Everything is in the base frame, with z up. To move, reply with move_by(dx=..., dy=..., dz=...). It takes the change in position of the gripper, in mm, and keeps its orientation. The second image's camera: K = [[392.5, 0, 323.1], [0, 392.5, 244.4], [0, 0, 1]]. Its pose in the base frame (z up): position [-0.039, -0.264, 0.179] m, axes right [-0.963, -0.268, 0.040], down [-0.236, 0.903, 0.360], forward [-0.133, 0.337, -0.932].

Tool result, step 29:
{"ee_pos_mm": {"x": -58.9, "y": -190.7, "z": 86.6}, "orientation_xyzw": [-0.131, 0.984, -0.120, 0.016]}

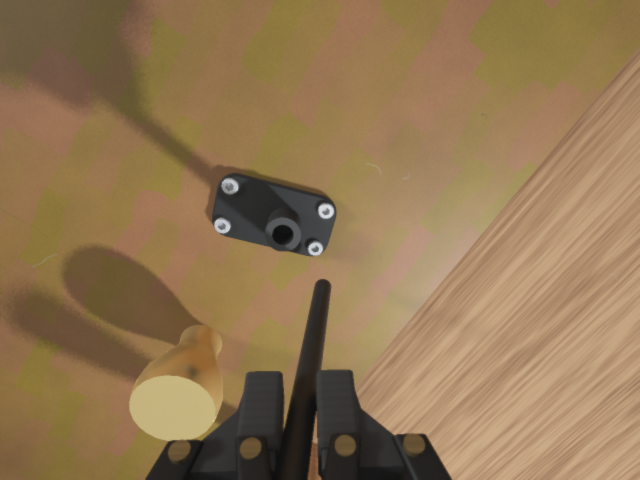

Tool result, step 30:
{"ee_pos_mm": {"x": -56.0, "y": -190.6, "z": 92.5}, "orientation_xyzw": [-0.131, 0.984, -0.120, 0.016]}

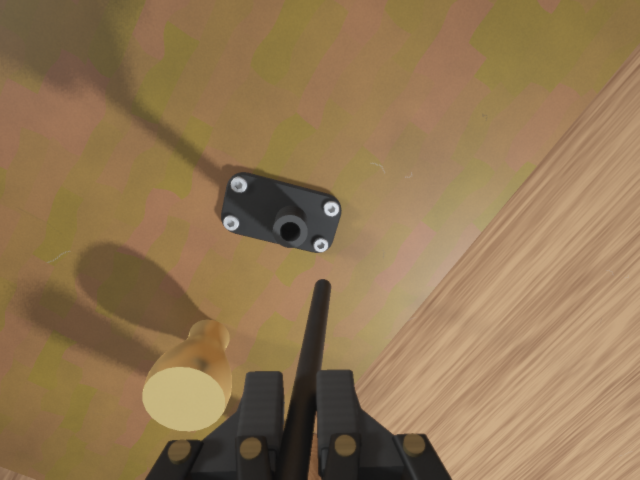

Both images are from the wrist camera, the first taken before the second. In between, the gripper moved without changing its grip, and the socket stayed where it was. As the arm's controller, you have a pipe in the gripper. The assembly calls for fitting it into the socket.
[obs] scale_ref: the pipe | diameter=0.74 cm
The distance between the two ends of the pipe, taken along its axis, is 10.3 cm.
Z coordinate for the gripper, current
92.5 mm

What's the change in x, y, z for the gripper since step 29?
{"x": 2.9, "y": 0.1, "z": 5.9}

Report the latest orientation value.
[-0.131, 0.984, -0.120, 0.016]

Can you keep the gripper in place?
move_by(dx=0.0, dy=0.0, dz=0.0)
